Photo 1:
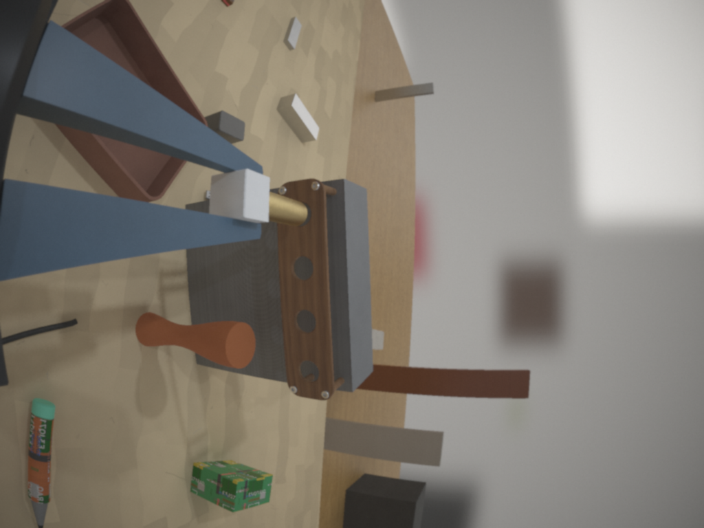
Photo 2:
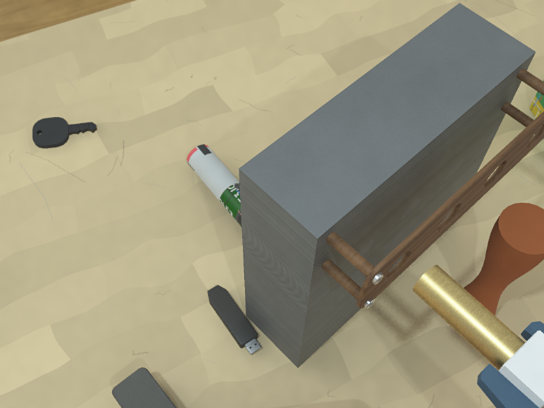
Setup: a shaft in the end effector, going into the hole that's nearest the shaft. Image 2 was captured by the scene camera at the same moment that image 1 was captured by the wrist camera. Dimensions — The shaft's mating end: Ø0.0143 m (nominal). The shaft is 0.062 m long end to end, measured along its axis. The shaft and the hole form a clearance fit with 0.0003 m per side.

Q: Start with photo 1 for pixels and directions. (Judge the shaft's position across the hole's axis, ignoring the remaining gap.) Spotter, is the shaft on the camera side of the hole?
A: Yes

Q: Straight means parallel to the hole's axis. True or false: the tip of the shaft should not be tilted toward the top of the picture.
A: False

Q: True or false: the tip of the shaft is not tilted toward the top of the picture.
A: True

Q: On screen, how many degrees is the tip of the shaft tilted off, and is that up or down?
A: 3°, down
